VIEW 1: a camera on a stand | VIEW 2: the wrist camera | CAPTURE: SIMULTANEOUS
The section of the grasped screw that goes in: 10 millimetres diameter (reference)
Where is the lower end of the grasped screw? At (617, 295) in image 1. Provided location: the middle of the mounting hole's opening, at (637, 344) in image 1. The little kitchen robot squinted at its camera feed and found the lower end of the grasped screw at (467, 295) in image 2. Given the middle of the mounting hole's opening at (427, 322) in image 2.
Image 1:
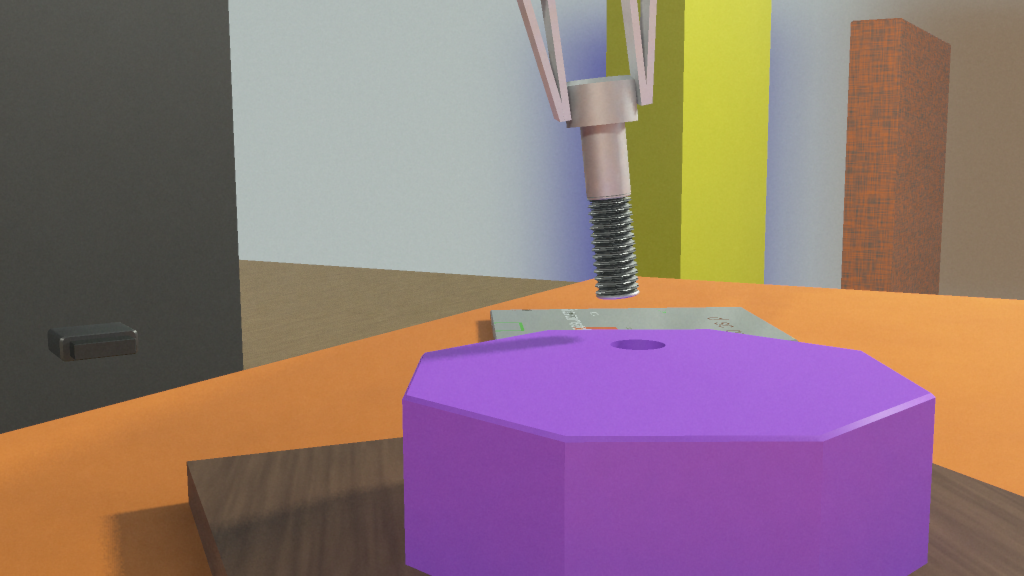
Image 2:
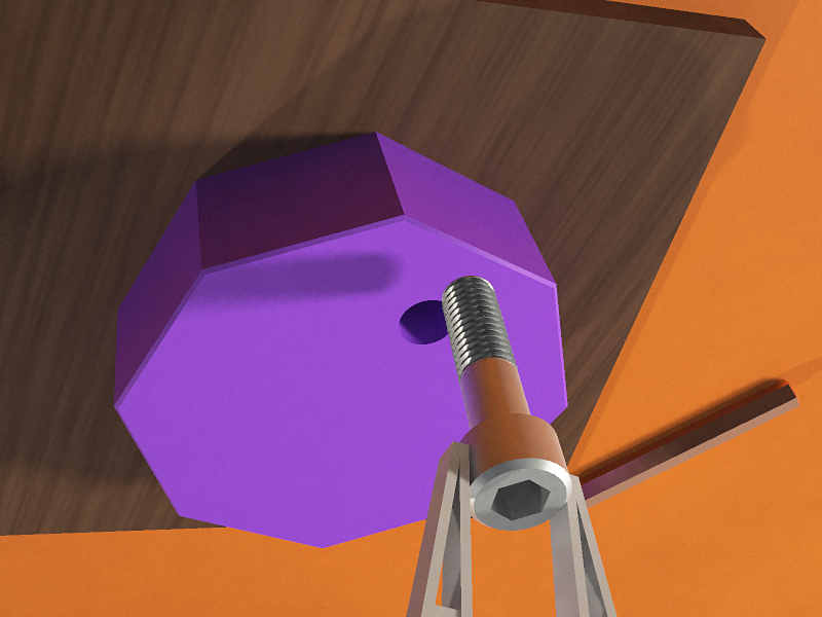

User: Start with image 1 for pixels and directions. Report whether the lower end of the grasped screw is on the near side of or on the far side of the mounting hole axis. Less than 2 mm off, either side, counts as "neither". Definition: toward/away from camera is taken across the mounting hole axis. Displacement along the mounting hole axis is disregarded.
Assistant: Far side

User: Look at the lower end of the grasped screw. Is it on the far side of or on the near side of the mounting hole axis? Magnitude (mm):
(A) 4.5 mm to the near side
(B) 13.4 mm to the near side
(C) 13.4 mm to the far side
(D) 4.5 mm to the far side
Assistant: C

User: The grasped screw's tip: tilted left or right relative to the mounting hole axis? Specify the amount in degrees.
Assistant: Right, 6 deg

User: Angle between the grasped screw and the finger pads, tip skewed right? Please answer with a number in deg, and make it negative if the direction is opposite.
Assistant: -5

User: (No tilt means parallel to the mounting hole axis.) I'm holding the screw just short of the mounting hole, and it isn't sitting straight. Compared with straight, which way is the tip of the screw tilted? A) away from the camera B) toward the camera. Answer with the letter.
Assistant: A

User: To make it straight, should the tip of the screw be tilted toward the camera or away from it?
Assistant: The tip should be tilted 2° toward the camera.
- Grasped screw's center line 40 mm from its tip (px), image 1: (601, 113)
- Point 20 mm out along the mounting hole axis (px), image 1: (638, 249)
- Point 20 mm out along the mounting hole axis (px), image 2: (451, 395)
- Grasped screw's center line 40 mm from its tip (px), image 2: (510, 461)
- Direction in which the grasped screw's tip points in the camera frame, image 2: [-0.11, -0.62, 0.78]
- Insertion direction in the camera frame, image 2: [-0.20, -0.64, 0.74]
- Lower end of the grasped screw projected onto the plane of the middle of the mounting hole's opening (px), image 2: (456, 267)
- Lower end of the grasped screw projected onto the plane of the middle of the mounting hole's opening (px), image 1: (617, 333)

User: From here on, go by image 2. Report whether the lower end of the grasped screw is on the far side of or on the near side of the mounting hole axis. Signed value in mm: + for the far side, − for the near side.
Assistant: -11.0

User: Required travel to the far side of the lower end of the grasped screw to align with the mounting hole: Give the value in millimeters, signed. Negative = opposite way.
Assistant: 11.0

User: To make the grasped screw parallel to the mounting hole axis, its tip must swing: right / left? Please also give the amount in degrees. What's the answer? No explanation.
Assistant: Left, 5 deg

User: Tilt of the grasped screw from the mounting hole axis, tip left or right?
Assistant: Right
